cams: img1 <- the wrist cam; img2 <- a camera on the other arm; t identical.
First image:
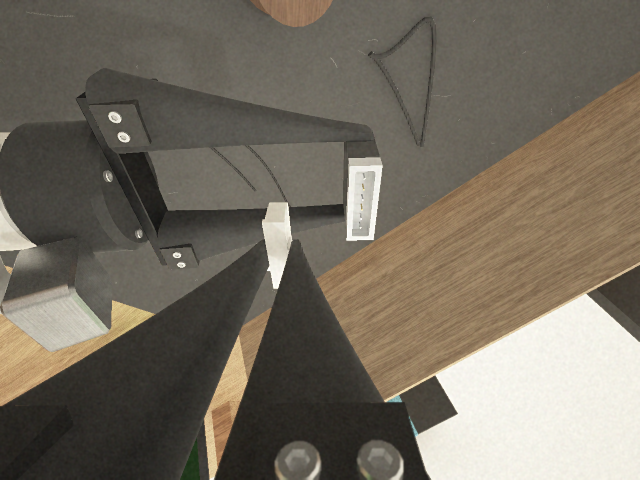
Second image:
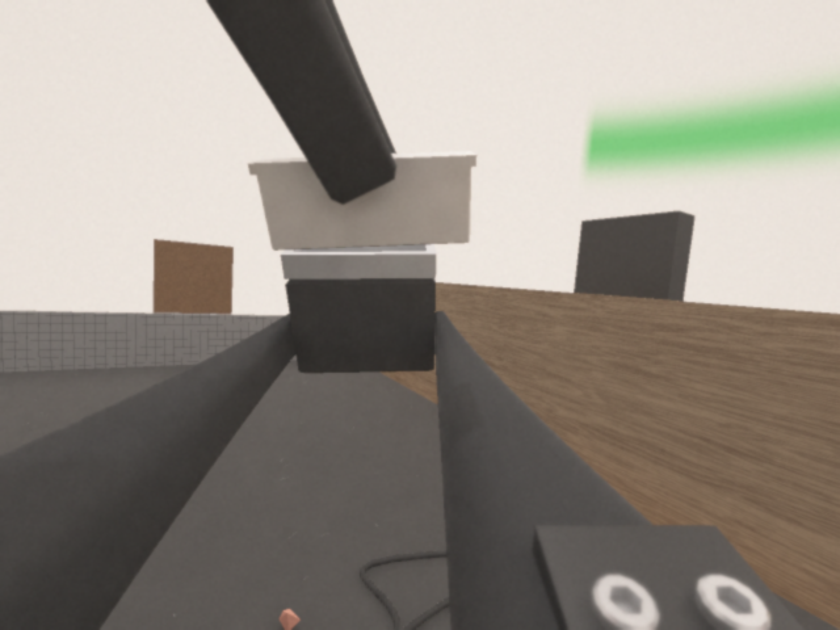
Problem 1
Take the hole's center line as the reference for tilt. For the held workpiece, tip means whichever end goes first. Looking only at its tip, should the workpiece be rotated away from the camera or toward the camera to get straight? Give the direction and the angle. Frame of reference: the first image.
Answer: Toward the camera, 2°
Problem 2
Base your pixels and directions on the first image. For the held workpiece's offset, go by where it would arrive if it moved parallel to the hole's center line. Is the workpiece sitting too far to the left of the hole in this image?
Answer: Yes
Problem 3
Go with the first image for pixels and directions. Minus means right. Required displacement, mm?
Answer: -39.4 mm
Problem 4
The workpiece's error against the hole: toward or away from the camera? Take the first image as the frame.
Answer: Away
